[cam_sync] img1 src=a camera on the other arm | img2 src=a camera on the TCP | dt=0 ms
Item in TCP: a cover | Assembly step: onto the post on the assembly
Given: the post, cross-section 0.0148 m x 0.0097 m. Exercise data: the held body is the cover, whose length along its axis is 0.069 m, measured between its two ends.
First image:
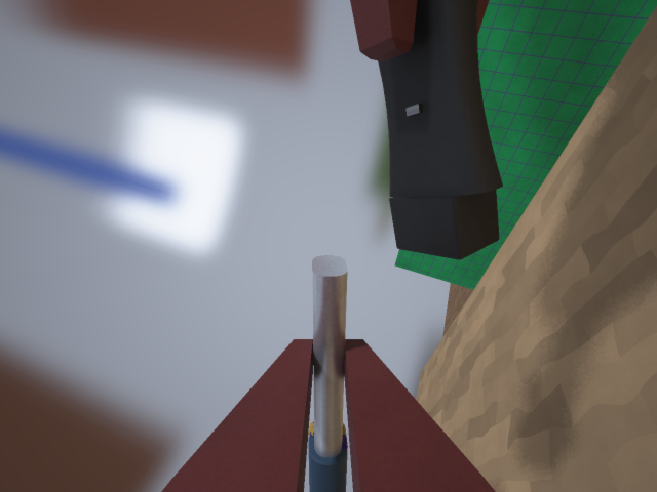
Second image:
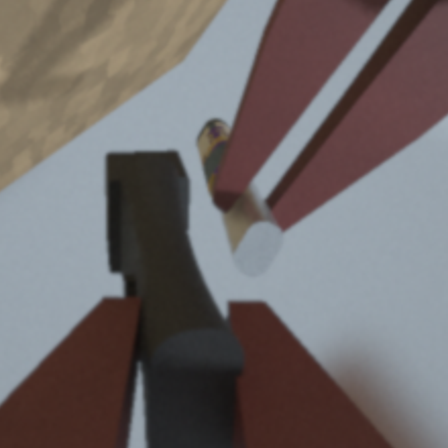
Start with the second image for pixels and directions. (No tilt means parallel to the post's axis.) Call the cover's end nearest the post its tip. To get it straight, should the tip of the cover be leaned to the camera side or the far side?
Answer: Lean it 12° to the far side.

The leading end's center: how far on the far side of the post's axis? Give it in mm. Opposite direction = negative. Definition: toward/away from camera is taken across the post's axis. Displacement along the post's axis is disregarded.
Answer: -20.5

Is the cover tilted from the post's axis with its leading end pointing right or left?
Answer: Left

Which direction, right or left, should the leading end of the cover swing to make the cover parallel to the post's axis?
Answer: Right

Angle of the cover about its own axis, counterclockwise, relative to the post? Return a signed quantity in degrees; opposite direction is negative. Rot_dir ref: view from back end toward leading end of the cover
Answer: 29

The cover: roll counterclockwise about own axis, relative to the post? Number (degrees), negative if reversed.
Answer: 29
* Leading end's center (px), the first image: (444, 244)
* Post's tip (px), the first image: (329, 265)
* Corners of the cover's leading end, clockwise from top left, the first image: (395, 248), (433, 232), (501, 239), (460, 260)
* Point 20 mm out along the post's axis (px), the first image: (329, 194)
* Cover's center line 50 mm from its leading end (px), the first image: (422, 48)
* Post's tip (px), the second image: (258, 249)
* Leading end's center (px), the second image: (142, 194)
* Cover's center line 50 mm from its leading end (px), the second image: (172, 334)
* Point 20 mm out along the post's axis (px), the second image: (271, 283)
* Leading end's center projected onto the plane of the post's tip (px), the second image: (143, 188)
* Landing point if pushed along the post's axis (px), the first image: (442, 262)
